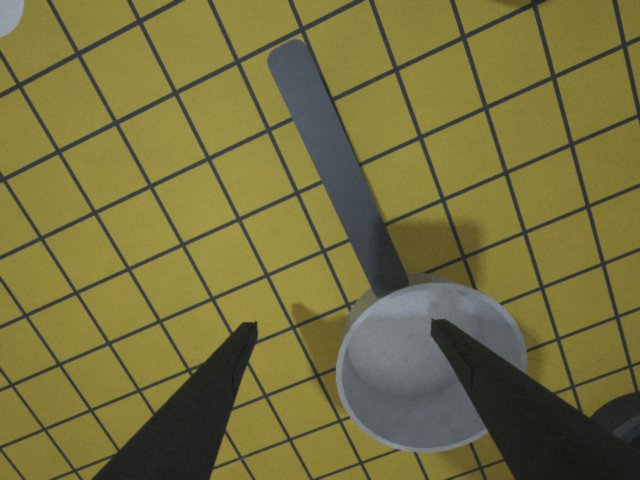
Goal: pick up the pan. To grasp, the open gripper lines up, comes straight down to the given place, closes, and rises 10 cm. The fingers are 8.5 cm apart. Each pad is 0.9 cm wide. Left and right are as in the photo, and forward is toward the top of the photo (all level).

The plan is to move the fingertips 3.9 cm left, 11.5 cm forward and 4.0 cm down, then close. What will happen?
It swings in the fingers, since they grip too far from its center of mass.

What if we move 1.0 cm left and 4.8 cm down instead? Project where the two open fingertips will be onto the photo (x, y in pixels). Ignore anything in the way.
(257, 292) and (388, 290)

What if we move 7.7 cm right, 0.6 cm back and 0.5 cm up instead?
(415, 345) and (594, 343)

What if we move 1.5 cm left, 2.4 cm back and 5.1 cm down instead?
(252, 325) and (379, 323)

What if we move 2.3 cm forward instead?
(255, 285) and (433, 282)
